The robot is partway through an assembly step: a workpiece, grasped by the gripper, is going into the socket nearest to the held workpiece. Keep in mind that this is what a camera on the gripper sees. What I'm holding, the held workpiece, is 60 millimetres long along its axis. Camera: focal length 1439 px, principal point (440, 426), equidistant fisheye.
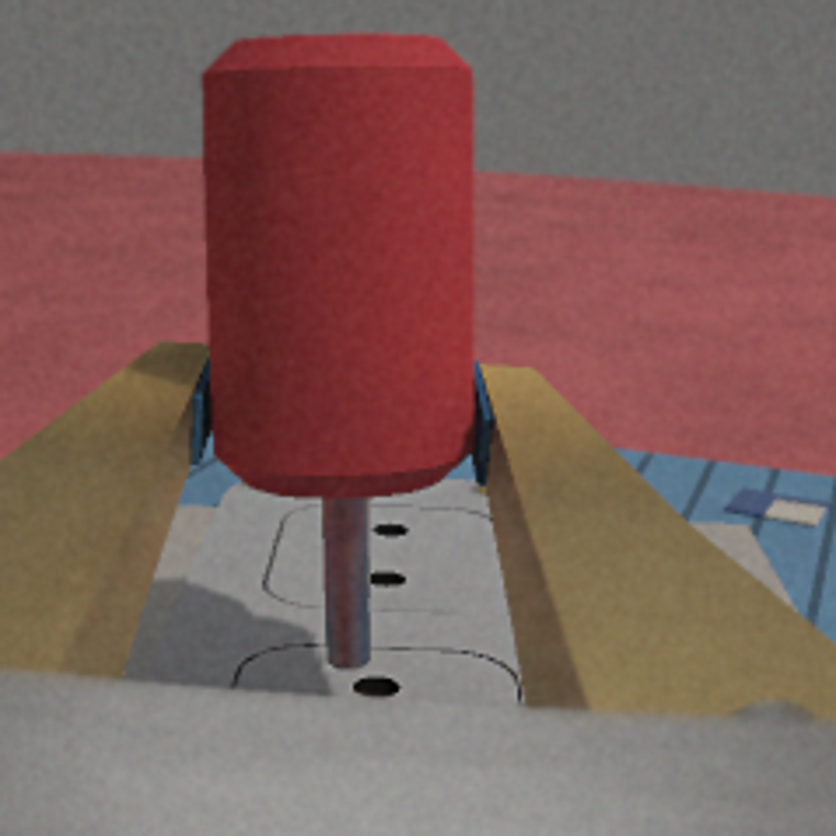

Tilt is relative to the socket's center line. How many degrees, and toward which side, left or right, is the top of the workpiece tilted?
2 degrees, left
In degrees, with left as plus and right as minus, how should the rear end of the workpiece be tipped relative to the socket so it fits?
-2°
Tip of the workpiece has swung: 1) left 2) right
2
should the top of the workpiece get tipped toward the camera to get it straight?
yes
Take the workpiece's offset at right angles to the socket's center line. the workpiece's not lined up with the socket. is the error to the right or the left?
to the left
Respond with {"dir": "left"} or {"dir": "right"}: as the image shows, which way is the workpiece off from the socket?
{"dir": "left"}
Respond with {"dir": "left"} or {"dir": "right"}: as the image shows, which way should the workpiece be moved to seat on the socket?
{"dir": "right"}
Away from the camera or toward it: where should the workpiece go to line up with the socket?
Toward it
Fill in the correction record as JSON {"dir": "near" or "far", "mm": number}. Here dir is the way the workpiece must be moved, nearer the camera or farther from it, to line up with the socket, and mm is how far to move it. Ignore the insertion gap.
{"dir": "near", "mm": 1.8}
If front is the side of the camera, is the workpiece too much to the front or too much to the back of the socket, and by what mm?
Too much to the back, 1.8 mm.
